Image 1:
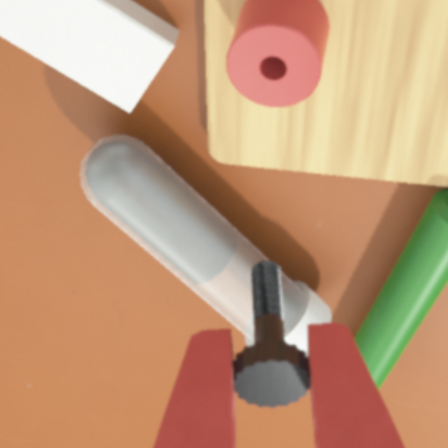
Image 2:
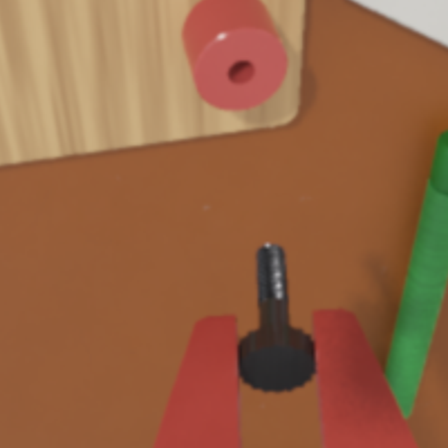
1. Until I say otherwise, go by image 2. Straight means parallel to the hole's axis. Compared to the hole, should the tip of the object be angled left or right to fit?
Left.
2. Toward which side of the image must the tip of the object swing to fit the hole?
Left
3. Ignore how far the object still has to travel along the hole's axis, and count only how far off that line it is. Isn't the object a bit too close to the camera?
Yes
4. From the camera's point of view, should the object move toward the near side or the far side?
Toward the far side.
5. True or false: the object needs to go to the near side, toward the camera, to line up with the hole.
False
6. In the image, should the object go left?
No
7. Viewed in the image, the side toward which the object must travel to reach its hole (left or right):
Right
